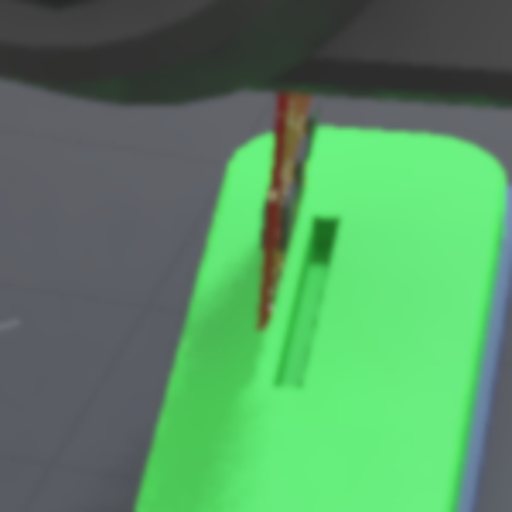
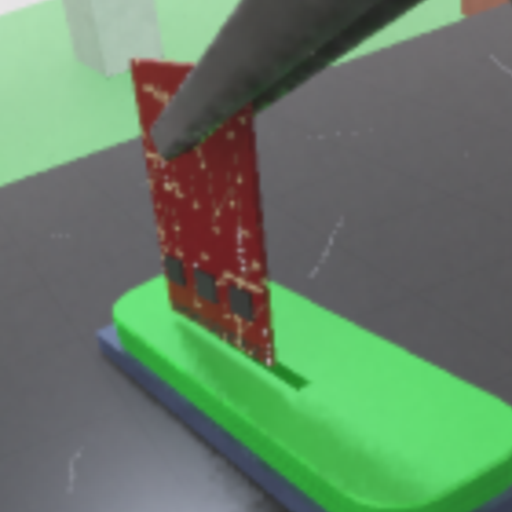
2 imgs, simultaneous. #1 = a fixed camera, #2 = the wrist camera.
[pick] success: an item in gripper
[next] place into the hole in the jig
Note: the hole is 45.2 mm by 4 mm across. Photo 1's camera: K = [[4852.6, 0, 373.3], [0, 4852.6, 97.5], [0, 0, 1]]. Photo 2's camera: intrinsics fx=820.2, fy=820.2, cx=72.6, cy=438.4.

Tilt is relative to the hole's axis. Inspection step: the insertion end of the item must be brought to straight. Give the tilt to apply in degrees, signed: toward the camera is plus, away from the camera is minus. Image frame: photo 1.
-3.0°
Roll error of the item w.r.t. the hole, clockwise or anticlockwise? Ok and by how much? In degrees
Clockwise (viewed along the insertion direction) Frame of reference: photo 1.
0.0°
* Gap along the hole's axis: 3.9 mm
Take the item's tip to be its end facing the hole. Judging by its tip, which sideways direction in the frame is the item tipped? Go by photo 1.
Left
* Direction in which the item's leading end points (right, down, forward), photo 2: [0.21, 0.82, 0.54]
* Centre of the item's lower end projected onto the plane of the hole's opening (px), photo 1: (281, 283)
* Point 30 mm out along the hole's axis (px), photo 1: (310, 106)
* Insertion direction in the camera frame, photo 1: [-0.02, 0.88, 0.48]
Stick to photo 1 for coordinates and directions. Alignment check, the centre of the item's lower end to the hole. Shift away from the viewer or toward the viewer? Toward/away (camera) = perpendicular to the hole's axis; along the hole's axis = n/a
Toward
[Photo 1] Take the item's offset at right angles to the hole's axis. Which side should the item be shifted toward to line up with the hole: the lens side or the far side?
the lens side
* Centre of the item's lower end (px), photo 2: (219, 335)
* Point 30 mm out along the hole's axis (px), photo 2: (228, 233)
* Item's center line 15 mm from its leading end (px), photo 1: (290, 160)
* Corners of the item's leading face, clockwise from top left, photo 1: (294, 189), (305, 190), (268, 332), (256, 330)
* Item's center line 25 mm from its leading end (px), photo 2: (205, 236)
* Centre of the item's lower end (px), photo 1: (281, 258)
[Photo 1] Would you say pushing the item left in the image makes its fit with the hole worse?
Yes
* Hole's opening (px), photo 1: (308, 299)
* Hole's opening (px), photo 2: (244, 347)
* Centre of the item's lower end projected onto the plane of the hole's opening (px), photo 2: (221, 348)
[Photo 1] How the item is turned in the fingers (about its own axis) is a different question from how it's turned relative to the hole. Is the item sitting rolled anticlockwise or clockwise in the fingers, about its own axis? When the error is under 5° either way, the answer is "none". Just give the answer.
none
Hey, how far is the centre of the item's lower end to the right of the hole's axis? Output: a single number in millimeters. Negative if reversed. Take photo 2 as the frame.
-5.4
